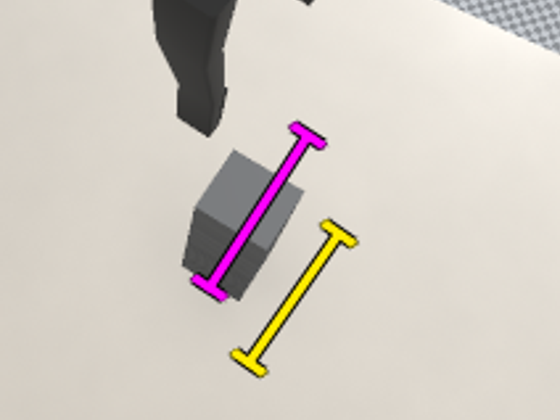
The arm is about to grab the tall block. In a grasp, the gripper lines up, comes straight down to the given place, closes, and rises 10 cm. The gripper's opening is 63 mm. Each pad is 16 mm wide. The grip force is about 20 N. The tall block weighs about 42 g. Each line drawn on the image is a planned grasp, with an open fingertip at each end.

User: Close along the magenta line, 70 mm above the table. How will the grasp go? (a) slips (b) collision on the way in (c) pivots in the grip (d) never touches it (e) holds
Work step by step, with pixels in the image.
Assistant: Open fingertips: (209, 287) and (307, 135)
Way in: clear.
Between the pads: nothing. They close 2 mm short of it.
Answer: d
